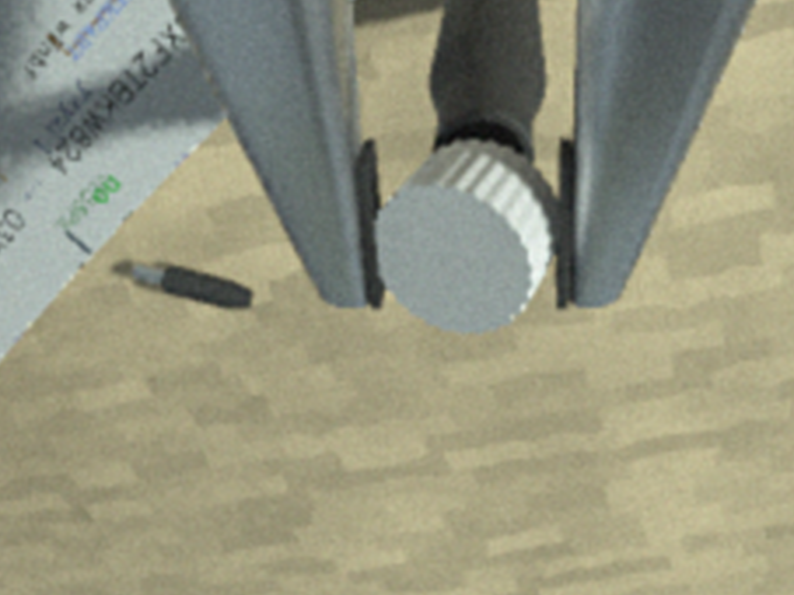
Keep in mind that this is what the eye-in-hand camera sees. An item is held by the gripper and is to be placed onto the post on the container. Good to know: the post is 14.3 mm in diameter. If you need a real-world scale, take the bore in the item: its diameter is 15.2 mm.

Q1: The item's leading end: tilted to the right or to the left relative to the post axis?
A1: Right

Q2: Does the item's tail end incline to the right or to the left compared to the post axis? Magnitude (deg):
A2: Left, 19 deg

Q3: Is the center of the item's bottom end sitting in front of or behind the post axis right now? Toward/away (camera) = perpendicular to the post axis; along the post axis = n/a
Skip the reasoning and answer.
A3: Behind

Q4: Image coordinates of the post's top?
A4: x=483, y=158

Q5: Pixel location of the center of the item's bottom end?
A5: x=485, y=213

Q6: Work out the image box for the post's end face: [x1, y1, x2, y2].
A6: [431, 111, 534, 203]

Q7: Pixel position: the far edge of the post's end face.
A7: x=480, y=203

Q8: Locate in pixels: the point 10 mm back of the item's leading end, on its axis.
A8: x=456, y=252

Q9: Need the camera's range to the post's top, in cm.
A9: 13.0 cm

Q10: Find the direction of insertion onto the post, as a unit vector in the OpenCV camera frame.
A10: [0.00, -0.63, 0.78]

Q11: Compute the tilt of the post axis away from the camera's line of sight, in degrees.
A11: 25 deg

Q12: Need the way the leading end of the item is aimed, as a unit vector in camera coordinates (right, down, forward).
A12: [0.33, -0.61, 0.73]

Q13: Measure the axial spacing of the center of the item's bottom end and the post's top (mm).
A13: 13.0 mm

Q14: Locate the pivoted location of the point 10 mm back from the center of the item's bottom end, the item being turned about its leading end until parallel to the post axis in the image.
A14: x=484, y=254

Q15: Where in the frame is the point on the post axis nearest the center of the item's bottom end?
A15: x=480, y=202
